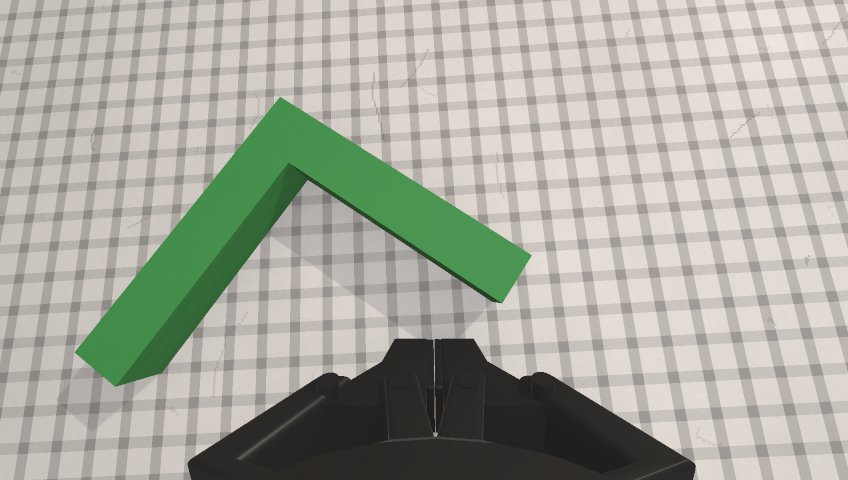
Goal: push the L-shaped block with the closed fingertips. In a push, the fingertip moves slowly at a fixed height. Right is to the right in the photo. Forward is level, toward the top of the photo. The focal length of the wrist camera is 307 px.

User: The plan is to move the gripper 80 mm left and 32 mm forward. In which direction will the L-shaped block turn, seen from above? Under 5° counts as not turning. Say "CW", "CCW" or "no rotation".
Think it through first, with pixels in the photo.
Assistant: The push goes from (434, 358) to (164, 244).
In the photo, it goes mostly left.
The center of mass is at (303, 225).
The push's line passes below the center of mass.
Pushing left, below the center of mass, turns it clockwise.
Answer: CW

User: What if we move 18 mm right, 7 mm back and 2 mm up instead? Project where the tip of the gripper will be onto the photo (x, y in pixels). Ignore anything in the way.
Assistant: (504, 388)

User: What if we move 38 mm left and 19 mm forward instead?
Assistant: (301, 287)
